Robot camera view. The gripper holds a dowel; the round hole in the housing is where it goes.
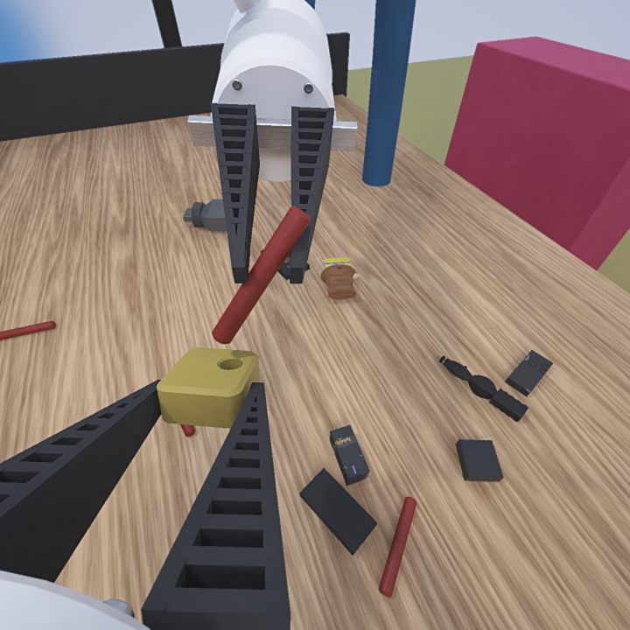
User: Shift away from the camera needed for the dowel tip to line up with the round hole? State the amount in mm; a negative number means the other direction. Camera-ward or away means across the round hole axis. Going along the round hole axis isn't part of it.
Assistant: -6

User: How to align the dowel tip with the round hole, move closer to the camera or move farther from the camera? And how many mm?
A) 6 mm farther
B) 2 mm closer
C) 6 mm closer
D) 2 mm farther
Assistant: C

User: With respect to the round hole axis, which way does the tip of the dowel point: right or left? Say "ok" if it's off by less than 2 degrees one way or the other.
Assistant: Left

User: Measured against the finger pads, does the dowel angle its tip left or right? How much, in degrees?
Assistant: Left, 33 degrees
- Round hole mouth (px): x=231, y=362
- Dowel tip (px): x=220, y=339
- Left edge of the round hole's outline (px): x=219, y=364
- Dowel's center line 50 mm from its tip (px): x=285, y=237
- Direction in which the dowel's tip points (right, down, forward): [-0.56, 0.78, 0.27]
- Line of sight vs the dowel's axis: 63 degrees
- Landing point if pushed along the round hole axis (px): x=221, y=357
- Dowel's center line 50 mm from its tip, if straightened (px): x=208, y=214
